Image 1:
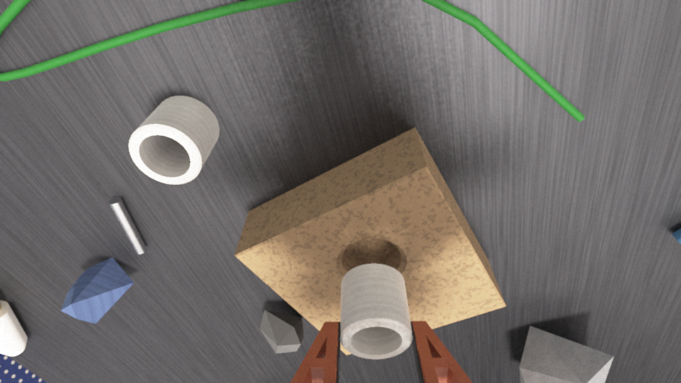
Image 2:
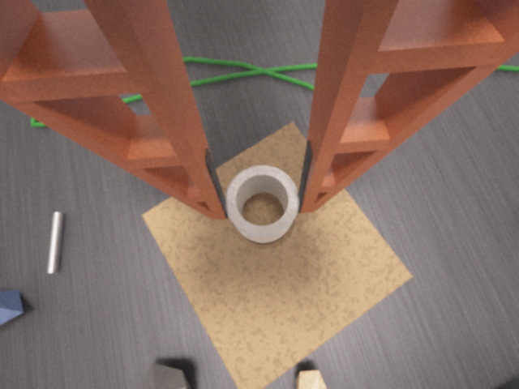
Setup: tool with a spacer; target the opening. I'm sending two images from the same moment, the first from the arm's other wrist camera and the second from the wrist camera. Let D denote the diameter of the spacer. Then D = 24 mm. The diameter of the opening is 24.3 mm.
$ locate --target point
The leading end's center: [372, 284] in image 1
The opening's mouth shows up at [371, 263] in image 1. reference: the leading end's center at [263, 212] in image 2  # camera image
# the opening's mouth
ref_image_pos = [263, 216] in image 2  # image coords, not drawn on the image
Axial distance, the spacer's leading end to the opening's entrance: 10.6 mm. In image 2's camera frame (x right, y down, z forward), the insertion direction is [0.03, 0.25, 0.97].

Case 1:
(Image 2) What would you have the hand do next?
It's lined up and straight, so slide it straight in.

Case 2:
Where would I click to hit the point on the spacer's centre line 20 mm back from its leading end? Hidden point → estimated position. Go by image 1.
[375, 332]

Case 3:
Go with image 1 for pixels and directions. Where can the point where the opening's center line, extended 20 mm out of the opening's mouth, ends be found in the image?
[374, 305]

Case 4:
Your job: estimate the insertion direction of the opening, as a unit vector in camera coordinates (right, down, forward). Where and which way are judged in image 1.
[0.02, -0.61, 0.79]

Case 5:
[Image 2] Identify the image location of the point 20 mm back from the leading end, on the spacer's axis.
[262, 201]

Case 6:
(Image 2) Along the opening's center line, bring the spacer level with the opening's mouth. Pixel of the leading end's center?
[263, 217]

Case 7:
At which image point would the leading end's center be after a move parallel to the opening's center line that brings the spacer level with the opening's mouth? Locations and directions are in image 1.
[371, 263]
